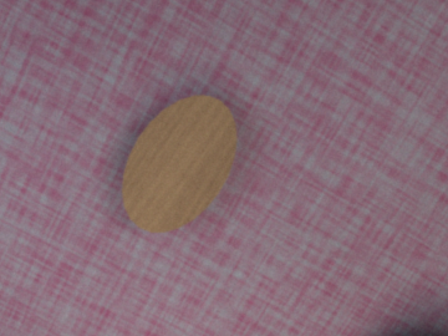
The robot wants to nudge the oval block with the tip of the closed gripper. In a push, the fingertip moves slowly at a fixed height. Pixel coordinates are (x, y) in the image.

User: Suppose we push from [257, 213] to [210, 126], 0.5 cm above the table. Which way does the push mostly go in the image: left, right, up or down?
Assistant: up

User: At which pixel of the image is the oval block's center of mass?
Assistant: [178, 164]

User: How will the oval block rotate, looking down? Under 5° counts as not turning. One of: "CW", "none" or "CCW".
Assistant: CCW
